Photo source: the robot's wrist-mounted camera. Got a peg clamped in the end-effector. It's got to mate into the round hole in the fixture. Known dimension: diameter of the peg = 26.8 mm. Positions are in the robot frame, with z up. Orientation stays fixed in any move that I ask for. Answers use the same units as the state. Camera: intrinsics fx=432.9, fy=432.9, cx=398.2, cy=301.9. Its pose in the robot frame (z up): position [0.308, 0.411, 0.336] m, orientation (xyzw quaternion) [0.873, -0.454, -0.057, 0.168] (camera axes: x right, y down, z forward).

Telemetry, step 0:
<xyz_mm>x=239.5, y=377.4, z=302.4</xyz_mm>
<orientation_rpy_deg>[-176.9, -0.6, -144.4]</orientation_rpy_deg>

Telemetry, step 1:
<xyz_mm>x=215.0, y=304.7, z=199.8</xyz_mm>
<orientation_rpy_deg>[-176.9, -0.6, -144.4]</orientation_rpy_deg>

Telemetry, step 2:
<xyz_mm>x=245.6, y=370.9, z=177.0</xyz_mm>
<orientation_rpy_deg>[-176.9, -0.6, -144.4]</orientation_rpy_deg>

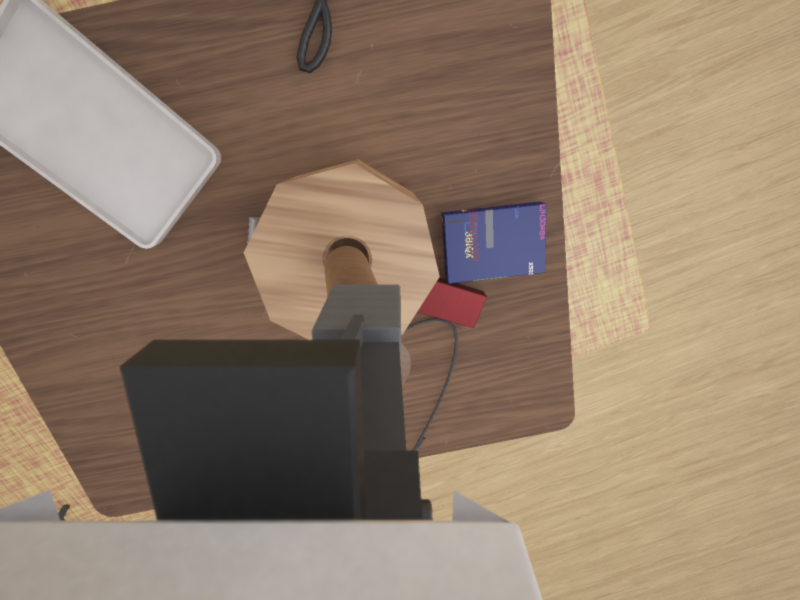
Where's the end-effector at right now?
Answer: x=245.6, y=370.9, z=177.0

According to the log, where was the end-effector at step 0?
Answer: x=239.5, y=377.4, z=302.4

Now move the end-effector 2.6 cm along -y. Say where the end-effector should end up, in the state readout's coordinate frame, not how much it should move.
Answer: x=245.6, y=344.9, z=177.0
